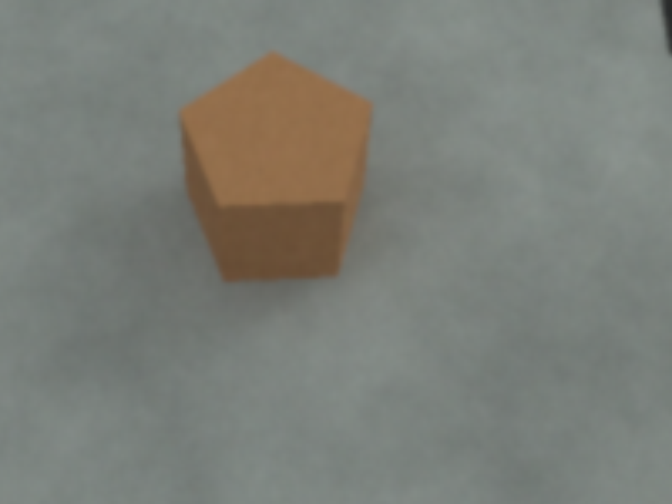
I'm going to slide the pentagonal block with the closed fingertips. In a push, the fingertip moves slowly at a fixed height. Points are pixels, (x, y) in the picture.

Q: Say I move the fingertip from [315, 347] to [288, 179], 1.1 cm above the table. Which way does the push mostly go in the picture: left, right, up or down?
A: up

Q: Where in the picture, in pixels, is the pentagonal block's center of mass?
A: [277, 174]

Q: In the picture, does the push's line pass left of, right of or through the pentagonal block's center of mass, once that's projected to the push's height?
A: Right of it

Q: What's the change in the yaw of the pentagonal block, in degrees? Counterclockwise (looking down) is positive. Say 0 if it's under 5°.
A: 30
